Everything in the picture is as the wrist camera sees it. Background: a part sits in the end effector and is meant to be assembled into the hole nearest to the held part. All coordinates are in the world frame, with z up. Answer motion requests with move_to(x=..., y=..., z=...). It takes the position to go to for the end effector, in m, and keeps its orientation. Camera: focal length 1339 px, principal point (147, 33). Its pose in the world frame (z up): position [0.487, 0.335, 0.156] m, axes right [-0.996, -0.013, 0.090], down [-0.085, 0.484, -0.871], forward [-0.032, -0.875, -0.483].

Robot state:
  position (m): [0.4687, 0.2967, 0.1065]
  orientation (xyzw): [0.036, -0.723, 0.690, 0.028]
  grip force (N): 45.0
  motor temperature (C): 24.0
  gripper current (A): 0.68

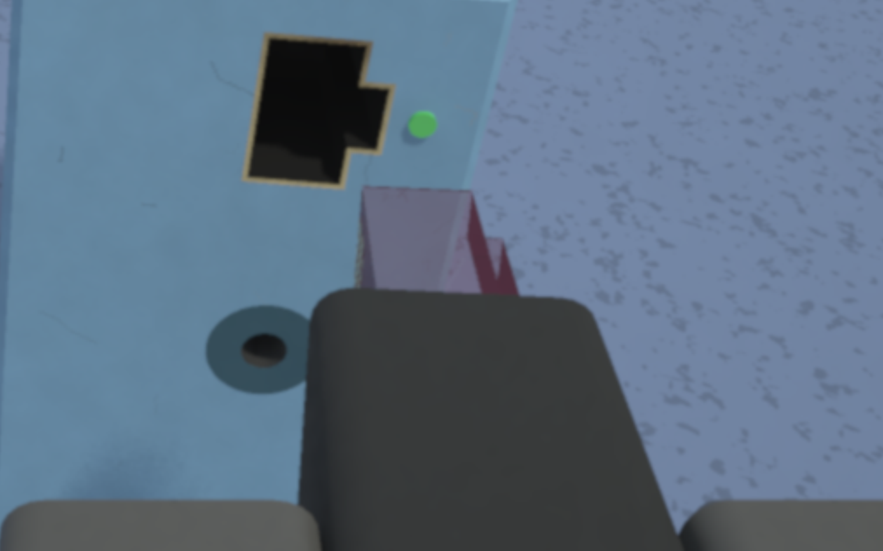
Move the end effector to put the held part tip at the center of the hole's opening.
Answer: move_to(x=0.4740, y=0.2816, z=0.1077)

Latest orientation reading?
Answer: [0.036, -0.723, 0.690, 0.028]
